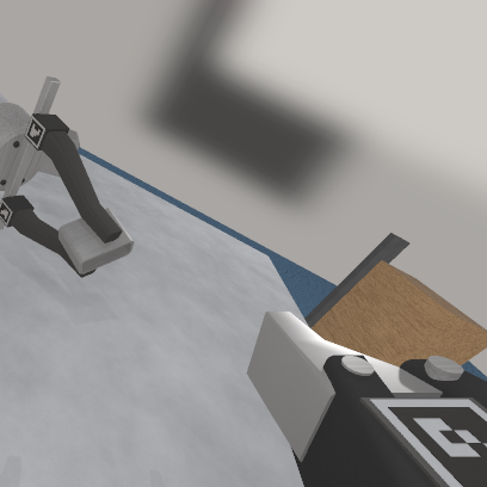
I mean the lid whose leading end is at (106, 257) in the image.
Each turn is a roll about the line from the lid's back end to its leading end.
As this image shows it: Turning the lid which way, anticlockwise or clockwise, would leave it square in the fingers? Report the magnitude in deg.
clockwise, 27°
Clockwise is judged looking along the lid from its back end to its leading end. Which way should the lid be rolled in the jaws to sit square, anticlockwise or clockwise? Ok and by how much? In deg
anticlockwise, 27°
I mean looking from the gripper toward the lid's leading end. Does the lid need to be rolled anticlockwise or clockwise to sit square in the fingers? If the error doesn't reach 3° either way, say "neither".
anticlockwise
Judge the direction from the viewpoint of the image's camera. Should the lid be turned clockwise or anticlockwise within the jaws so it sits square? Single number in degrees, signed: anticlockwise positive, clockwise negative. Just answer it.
-27
